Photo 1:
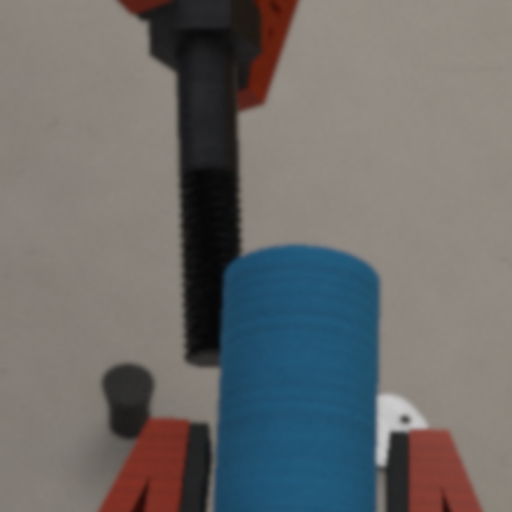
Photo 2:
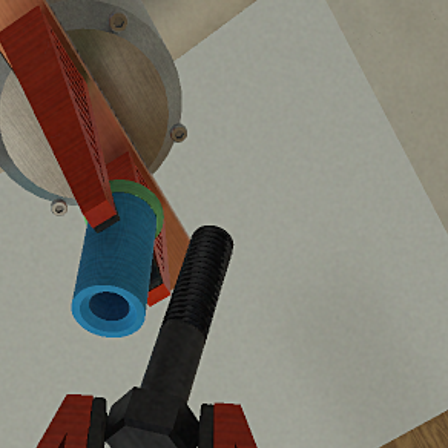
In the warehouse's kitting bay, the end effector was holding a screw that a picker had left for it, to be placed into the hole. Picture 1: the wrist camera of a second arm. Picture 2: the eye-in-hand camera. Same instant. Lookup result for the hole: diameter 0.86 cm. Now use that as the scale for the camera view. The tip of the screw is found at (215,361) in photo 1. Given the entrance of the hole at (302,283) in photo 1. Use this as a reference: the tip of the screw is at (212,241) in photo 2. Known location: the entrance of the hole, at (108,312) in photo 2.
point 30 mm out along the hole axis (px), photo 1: (311,20)
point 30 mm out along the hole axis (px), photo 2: (89,429)
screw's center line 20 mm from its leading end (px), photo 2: (186,322)
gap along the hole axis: 3.5 mm
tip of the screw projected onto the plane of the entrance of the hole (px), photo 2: (213,228)
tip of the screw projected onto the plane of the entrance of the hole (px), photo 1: (213,388)

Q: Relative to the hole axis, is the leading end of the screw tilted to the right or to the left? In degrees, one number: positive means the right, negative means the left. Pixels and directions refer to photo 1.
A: +4

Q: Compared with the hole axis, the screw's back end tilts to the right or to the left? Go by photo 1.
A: left

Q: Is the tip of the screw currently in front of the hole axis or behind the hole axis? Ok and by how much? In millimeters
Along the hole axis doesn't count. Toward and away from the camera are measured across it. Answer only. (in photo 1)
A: 29.8 mm behind

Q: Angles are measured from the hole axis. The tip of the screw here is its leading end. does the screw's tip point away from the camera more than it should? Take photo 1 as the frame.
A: yes

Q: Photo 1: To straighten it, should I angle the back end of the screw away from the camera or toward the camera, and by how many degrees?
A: Away from the camera, 9 degrees

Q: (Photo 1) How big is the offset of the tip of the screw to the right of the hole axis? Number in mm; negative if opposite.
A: -9.3

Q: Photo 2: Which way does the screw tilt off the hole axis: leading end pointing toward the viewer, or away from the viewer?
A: toward

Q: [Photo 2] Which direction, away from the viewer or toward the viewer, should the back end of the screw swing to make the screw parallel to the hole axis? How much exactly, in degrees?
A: 2 deg toward
